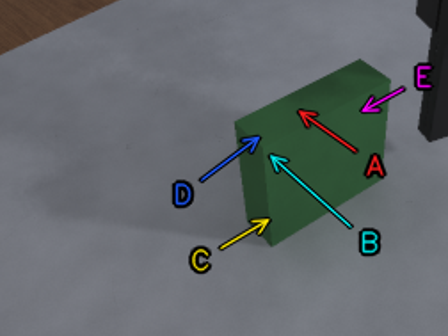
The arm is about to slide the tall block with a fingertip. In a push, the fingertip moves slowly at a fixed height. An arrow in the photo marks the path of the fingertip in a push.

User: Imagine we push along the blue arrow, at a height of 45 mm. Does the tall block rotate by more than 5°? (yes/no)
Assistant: yes
